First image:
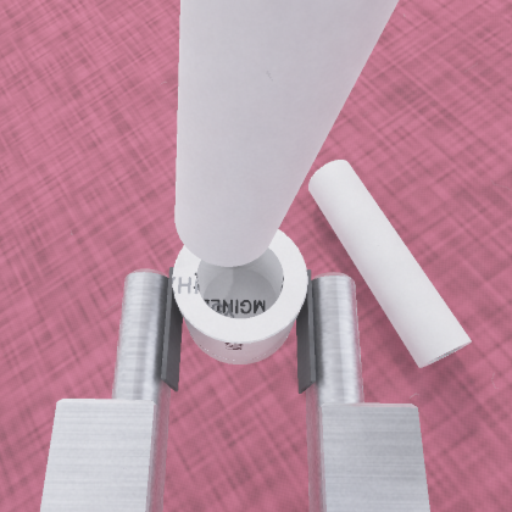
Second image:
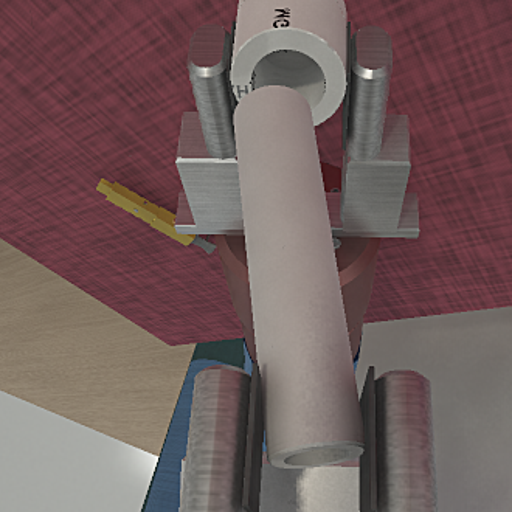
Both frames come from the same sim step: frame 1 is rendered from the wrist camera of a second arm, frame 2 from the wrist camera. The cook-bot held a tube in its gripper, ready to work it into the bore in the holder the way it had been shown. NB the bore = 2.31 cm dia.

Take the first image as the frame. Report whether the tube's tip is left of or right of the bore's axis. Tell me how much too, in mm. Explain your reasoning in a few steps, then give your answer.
Tip at (226, 219), bore at (240, 276)
Gap along the axis ≈ 20.2 mm
Pushed straight in, it lands at (227, 258)
Its miss has a component of 12.0 px left
Scale that way ≈ 3.76 px/mm
Offset = 12.0 / 3.76 = 3.2 mm
=> Left, 3.2 mm
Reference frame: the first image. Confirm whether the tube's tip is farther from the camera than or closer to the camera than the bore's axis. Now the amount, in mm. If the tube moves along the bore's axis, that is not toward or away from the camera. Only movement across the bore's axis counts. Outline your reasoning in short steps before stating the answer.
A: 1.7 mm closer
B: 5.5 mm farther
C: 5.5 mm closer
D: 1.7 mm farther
The first image: tip at (226, 219), bore at (240, 276)
The second image: tip at (272, 119), bore at (288, 84)
Let g be the gap along the axis, d the offset away from the first image's camera, and s the offset to the right in the first image
s ≈ -3.2 mm
In the first image it looks 12.6 mm out along the axis: 0.38 g + 0.92 d + 0.03 s = 12.6
In the second image it looks 9.0 mm out along the axis: 0.64 g - 0.76 d - 0.1 s = 9.0
Solving: g = 20.1 mm, d = 5.5 mm
=> B
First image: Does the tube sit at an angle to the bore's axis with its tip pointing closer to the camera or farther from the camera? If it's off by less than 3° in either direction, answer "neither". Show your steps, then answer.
If it were straight, the tube would be seen about 30° from end-on
It's seen about 29° from end-on
Its back end leans 30 - 29 = 1° closer to the camera, so its tip points farther from the camera
=> neither
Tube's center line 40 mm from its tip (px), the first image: (263, 76)
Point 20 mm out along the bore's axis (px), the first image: (240, 242)
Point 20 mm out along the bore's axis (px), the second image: (285, 133)
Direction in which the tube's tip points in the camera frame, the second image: [-0.12, -0.93, 0.34]
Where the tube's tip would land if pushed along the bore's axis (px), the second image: (276, 68)
